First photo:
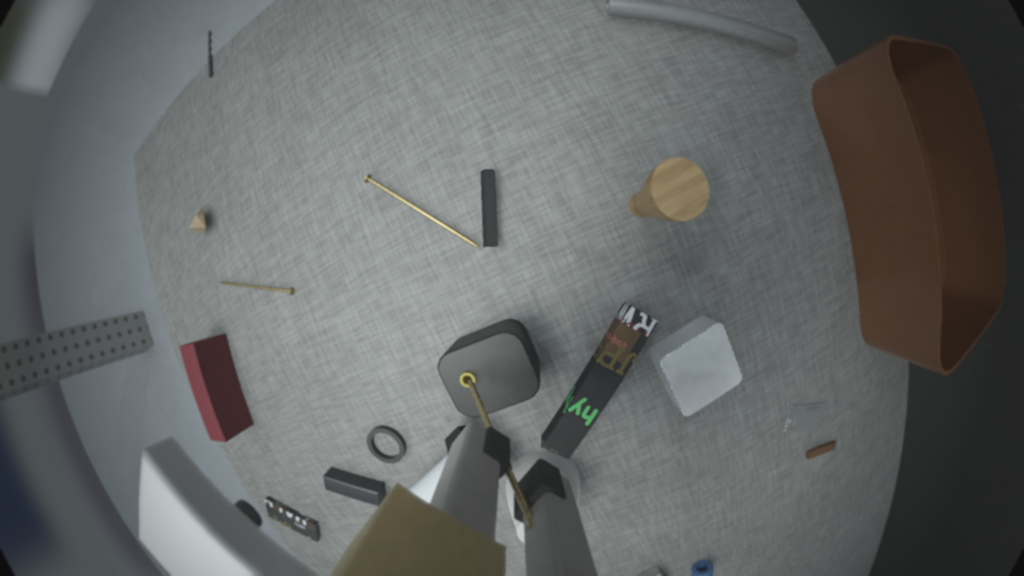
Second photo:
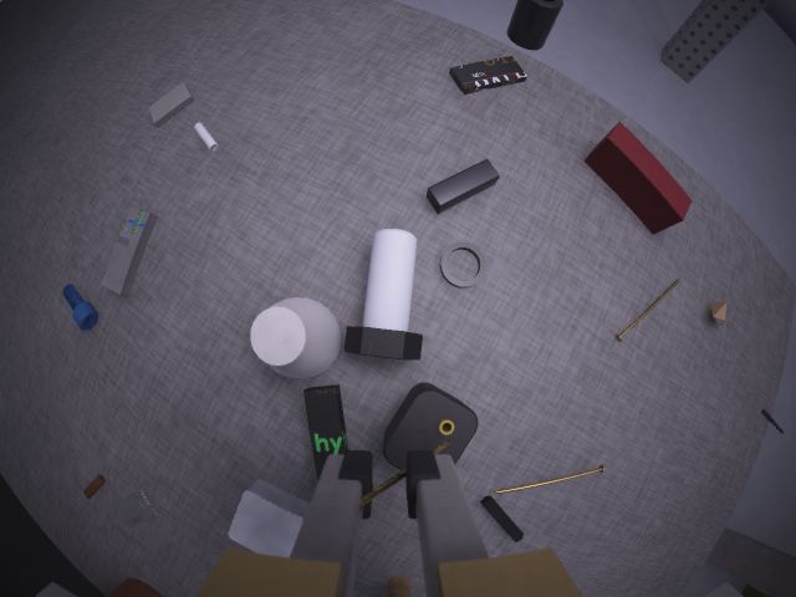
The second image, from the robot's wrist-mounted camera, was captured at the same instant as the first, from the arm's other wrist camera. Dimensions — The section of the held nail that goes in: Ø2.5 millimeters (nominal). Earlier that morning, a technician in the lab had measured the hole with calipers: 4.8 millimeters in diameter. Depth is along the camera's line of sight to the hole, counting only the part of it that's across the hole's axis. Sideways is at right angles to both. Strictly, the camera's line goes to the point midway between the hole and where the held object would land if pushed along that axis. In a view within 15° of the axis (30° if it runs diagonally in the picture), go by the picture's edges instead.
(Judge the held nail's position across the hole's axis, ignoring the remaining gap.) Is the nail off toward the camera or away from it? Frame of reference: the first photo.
toward

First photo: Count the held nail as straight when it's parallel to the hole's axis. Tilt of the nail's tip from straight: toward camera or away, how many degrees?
Toward, 3°

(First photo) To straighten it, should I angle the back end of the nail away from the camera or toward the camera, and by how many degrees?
Toward the camera, 3 degrees

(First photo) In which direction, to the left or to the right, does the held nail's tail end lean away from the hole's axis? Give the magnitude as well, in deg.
29° right
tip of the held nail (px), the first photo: (469, 378)
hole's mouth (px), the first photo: (467, 380)
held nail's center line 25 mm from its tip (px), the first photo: (484, 415)
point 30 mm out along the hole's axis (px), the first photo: (452, 407)
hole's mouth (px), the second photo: (446, 427)
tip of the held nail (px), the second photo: (449, 440)
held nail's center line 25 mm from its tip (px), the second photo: (428, 456)
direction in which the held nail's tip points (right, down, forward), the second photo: [0.49, 0.11, 0.87]
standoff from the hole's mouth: 7.6 mm
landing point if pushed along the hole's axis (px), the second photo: (447, 436)
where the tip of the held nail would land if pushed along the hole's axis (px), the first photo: (472, 372)

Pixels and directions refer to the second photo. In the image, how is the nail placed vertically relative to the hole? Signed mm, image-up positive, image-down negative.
-4.6 mm

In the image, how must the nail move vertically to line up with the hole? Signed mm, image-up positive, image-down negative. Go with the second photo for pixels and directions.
+4.6 mm
